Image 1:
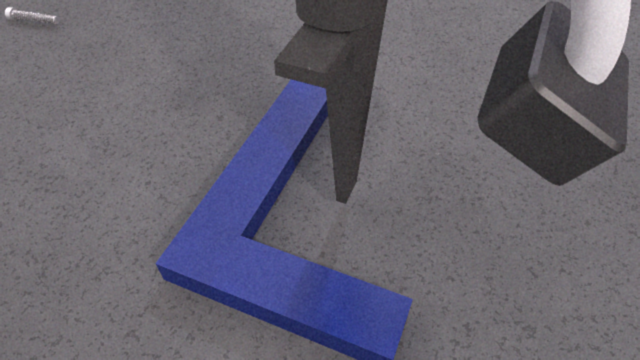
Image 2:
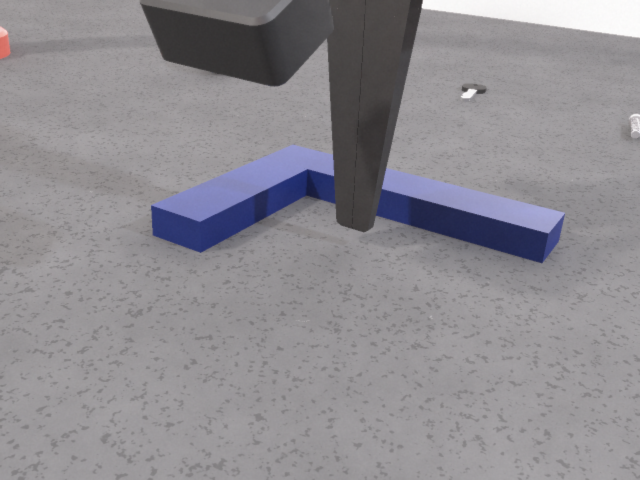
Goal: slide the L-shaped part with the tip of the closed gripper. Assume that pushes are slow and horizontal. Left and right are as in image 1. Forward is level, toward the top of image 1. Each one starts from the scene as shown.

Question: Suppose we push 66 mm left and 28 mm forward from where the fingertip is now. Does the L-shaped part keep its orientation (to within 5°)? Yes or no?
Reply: No

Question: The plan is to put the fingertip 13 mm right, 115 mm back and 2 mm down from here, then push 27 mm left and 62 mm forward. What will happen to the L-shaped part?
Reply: It slides, and turns counterclockwise by about 10° (seen from above).

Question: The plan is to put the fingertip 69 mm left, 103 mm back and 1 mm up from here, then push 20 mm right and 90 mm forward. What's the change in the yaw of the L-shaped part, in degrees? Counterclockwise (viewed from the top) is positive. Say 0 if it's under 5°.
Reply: -7

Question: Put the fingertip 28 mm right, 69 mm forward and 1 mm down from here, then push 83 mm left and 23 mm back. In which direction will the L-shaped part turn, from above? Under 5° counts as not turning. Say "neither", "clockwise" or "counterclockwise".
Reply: counterclockwise

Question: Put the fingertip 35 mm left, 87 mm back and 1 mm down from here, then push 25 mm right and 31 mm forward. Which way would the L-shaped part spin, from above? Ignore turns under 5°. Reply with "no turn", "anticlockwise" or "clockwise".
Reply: anticlockwise

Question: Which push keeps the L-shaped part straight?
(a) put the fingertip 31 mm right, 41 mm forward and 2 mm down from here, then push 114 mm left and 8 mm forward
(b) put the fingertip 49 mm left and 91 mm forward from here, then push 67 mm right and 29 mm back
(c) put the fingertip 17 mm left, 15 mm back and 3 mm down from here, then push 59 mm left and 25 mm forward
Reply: (c)

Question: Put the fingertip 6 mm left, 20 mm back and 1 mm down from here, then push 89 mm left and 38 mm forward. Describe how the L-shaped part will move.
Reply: It slides along with almost no turn.

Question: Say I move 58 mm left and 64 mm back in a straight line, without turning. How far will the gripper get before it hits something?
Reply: About 42 mm

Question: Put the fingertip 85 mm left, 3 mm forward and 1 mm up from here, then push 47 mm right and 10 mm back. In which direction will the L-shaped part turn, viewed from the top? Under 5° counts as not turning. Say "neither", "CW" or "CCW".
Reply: neither

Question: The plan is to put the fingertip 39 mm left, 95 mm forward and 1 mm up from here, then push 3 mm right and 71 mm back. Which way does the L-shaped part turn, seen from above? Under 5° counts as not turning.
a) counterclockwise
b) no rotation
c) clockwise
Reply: c
